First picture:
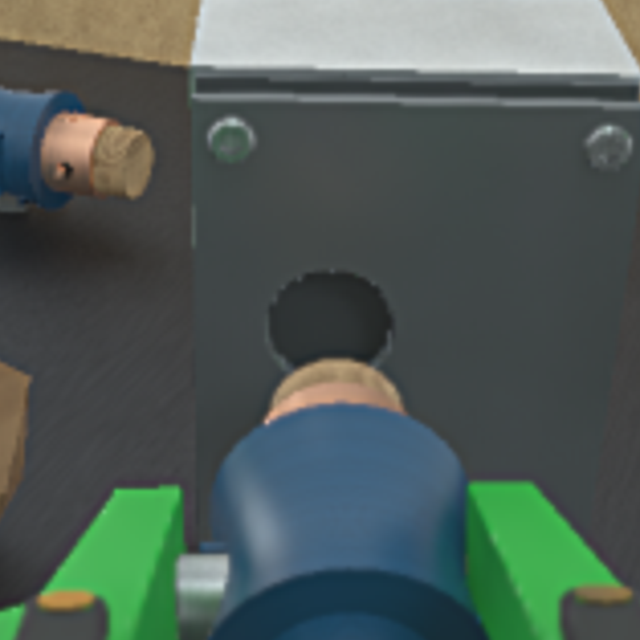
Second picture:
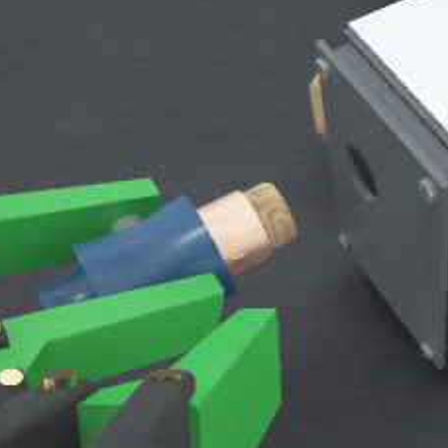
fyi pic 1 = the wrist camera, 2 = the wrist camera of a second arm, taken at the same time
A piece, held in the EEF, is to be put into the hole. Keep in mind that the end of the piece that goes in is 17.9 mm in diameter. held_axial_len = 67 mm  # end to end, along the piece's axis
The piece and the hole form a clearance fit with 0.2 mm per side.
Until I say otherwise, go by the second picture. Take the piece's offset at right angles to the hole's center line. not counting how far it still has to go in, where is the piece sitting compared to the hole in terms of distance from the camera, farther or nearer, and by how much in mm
nearer, 1 mm
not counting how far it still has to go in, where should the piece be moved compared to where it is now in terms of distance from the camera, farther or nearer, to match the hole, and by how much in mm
farther, 1 mm
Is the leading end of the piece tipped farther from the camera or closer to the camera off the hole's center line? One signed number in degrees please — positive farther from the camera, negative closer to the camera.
0
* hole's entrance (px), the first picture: (329, 329)
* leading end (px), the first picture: (336, 415)
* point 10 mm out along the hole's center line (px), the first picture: (331, 362)
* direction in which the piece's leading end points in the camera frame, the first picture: [0.00, -0.53, 0.85]
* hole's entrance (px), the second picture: (360, 173)
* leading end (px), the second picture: (281, 209)
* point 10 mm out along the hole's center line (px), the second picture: (330, 187)
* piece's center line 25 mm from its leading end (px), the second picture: (201, 249)
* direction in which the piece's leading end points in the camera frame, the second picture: [0.83, -0.46, 0.32]
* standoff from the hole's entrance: 26 mm
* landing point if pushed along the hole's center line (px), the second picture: (360, 171)
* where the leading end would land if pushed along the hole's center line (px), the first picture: (332, 322)
